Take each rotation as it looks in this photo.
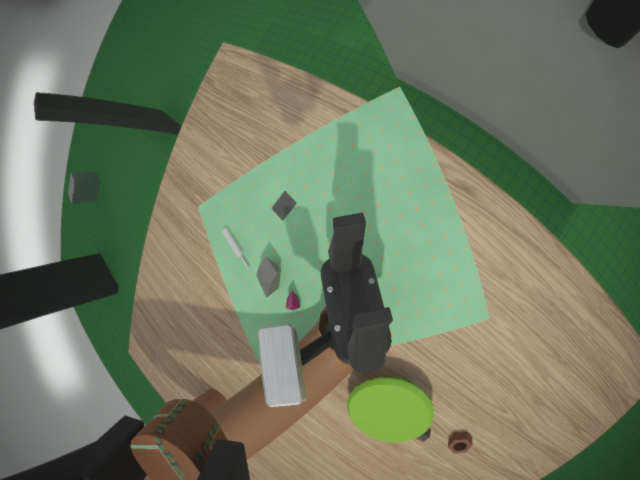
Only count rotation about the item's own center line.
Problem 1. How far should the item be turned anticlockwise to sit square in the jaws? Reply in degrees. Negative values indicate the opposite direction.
-20
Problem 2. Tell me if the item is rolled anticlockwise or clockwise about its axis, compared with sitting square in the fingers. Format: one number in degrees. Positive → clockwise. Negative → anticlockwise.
-20
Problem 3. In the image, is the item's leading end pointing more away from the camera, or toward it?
away
